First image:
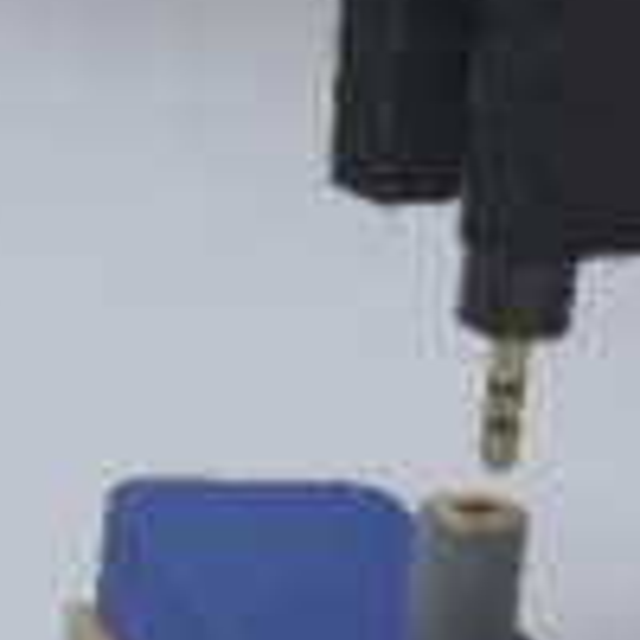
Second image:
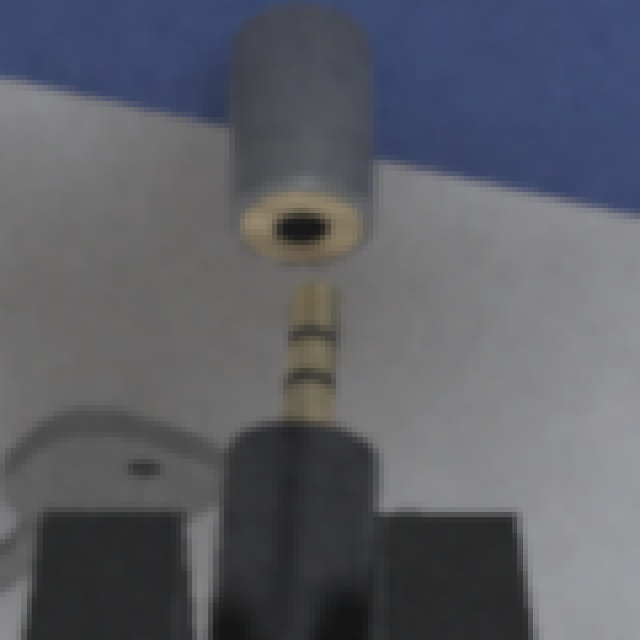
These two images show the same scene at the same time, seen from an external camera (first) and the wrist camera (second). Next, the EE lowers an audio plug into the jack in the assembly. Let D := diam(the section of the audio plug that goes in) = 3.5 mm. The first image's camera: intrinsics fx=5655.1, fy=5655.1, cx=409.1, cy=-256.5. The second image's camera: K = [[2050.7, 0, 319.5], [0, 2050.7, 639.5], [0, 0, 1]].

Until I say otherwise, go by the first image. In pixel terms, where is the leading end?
[496, 468]
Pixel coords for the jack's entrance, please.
[474, 508]
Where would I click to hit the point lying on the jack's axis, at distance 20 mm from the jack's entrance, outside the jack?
[499, 291]
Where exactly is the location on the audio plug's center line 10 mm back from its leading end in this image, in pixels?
[508, 363]
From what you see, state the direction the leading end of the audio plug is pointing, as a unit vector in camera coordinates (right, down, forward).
[-0.10, 0.96, 0.26]
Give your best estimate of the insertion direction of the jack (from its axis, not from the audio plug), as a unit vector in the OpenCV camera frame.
[-0.11, 0.98, 0.16]
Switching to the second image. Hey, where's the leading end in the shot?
[318, 290]
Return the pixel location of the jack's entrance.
[302, 228]
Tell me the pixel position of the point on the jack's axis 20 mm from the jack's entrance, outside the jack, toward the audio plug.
[302, 488]
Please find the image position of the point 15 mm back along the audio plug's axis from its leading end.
[302, 476]
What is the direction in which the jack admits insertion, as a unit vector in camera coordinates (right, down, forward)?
[-0.01, -0.92, 0.40]
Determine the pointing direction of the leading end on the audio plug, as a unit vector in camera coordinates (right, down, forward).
[0.07, -0.89, 0.45]
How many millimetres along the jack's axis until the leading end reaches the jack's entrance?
3.1 mm
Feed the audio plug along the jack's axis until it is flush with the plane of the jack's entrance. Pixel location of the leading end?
[317, 252]
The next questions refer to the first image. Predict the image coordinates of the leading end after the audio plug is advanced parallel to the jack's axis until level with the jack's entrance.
[492, 501]
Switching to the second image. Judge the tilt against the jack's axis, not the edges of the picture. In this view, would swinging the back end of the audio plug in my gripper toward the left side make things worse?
Yes
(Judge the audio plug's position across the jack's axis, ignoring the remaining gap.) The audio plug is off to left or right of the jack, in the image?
Right
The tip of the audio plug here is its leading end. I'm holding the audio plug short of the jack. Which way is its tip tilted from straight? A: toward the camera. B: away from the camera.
B
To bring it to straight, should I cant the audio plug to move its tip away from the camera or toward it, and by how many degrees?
Tip toward the camera, 4°
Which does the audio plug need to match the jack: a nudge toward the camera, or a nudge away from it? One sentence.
It needs a nudge toward the camera.
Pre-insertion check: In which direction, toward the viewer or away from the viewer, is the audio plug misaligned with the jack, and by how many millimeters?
Away from the viewer, 2.9 mm
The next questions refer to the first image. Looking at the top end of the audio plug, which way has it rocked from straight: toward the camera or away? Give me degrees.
Toward the camera, 6°
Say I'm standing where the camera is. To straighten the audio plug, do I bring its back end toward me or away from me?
Away
